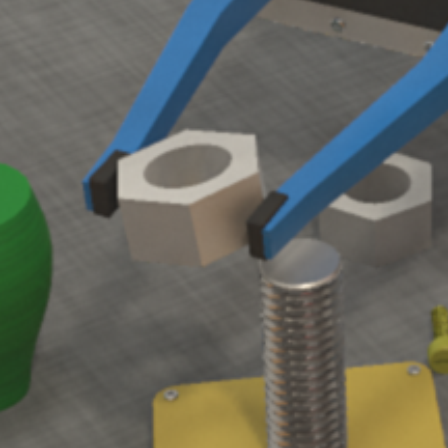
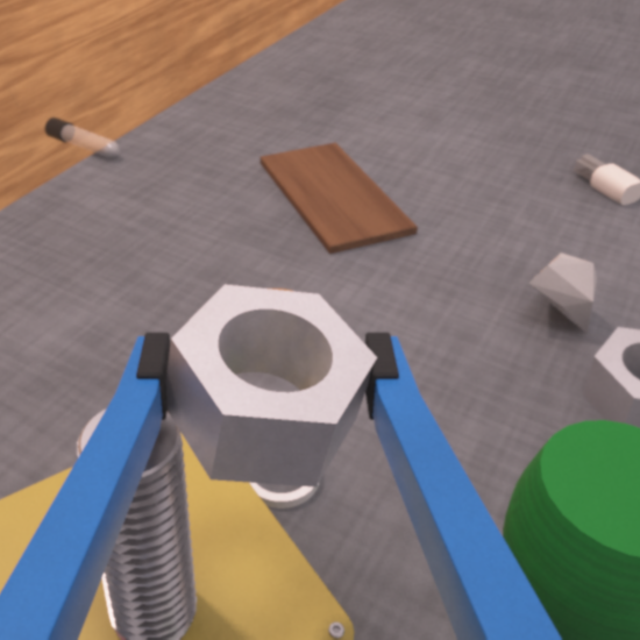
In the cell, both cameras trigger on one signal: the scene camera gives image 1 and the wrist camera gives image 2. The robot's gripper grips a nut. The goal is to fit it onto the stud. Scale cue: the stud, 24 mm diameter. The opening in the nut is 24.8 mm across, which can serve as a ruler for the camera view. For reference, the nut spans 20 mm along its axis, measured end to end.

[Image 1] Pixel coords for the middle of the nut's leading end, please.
x=200, y=228

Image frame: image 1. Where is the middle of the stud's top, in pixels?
x=300, y=261

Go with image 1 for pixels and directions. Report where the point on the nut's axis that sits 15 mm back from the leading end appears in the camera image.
x=191, y=182

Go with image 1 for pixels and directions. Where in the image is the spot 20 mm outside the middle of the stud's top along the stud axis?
x=297, y=203

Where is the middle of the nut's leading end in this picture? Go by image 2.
x=260, y=412

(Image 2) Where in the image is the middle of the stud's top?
x=129, y=436

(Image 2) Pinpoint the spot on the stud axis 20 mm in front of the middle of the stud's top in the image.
x=120, y=372

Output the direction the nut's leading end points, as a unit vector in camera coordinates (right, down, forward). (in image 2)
[-0.16, 0.81, 0.57]

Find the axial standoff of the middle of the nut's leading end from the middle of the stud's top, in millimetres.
4.8

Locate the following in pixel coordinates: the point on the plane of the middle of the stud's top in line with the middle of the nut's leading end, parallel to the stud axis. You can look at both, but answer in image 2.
x=260, y=427

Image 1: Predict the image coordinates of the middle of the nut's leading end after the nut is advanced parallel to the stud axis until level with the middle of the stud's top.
x=201, y=241

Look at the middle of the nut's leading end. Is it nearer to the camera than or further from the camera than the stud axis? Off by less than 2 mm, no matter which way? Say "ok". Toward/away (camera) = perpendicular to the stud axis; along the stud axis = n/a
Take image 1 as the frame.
further

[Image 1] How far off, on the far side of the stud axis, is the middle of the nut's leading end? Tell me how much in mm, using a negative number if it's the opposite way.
13.0

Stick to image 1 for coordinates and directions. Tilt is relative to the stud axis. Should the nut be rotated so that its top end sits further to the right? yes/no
yes

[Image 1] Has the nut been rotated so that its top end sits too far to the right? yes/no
no

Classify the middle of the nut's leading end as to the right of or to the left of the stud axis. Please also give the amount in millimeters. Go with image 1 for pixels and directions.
27.1 mm left

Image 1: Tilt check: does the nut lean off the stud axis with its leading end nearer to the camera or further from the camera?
nearer
